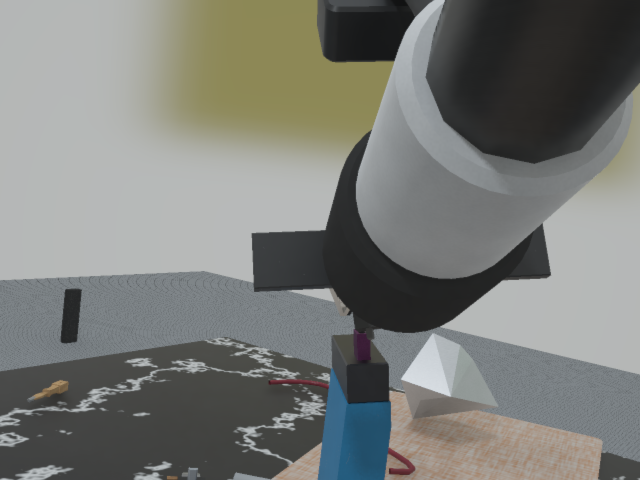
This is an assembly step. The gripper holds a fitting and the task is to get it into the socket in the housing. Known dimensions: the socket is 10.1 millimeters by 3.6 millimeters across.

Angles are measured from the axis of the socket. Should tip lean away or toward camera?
away
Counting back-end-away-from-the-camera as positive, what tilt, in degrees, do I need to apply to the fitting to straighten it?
-19 degrees
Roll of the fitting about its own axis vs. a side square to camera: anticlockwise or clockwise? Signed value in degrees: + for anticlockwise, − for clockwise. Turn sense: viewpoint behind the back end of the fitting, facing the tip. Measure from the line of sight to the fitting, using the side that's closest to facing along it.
-6
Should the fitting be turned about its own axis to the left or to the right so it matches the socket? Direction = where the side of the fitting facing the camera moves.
right
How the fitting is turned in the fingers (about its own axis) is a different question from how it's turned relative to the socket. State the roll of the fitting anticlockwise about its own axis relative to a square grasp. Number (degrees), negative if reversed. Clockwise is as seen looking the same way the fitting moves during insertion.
-15
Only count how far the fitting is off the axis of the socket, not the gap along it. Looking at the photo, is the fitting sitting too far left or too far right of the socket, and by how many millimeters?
Too far right, 5.0 mm
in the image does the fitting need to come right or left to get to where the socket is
left
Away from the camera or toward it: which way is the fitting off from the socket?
toward
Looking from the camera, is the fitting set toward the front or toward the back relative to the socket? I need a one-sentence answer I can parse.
It is set toward the front.
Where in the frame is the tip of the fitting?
(370,338)
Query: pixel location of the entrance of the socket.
(361,331)
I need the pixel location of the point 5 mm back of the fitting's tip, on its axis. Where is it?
(369,329)
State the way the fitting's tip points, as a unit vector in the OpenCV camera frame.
[0.13, 0.96, -0.24]
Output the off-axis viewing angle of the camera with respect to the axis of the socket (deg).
77
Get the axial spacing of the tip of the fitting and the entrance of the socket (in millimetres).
3.2
